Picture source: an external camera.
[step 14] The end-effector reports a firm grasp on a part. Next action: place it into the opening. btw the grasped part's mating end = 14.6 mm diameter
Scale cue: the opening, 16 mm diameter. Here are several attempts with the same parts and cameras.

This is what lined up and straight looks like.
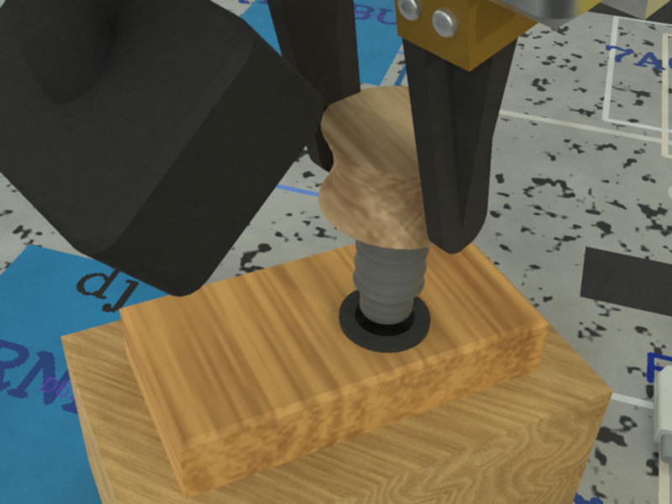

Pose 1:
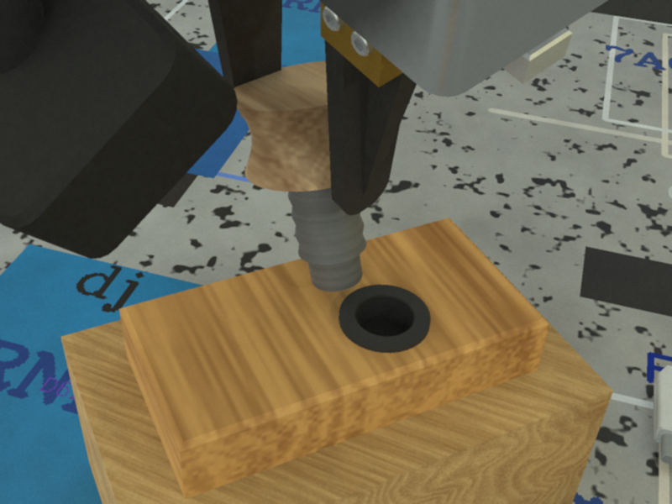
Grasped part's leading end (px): [337, 279]
